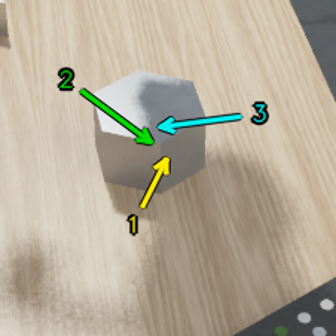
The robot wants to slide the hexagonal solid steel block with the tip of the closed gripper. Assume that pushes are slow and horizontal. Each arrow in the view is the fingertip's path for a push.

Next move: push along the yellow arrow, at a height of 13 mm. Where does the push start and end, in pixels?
From (142, 206) to (166, 159)

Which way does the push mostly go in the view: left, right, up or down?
up

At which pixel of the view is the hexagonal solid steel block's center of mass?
(148, 130)

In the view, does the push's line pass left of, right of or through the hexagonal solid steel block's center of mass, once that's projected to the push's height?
Right of it

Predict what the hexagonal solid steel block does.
It slides, and turns counterclockwise by about 20° (seen from above).
